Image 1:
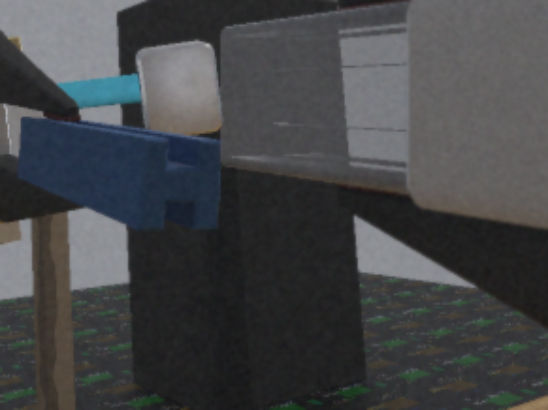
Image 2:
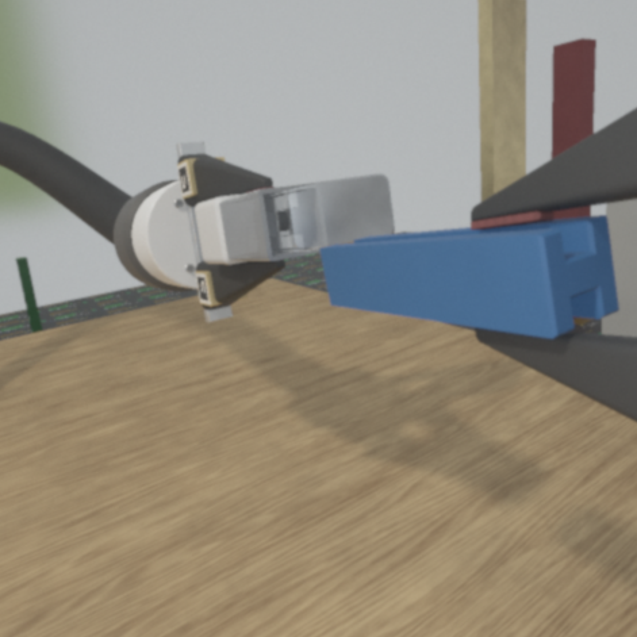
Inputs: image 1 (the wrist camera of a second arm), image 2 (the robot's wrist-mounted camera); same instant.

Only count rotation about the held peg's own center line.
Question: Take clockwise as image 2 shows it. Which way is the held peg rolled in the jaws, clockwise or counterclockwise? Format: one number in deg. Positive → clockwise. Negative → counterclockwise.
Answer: -12
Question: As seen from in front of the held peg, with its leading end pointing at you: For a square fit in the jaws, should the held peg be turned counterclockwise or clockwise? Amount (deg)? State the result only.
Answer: 12° counterclockwise
